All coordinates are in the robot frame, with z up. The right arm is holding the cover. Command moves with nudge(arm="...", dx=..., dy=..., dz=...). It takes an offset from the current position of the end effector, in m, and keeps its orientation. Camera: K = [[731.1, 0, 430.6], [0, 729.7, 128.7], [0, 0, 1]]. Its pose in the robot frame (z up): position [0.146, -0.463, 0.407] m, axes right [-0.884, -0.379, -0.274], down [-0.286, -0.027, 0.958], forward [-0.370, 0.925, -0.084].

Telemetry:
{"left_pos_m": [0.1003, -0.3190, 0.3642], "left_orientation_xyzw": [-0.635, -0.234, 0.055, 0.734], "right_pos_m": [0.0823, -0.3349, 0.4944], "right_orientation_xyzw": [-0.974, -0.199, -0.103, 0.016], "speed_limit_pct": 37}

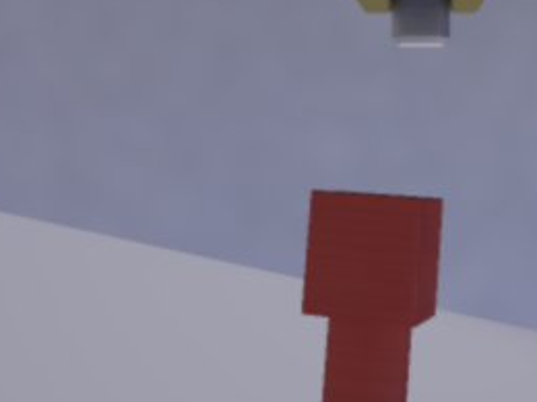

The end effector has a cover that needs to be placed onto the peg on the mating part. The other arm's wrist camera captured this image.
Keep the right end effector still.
nudge(arm="right", dx=0.0000, dy=0.0000, dz=0.0000)

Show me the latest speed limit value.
37%
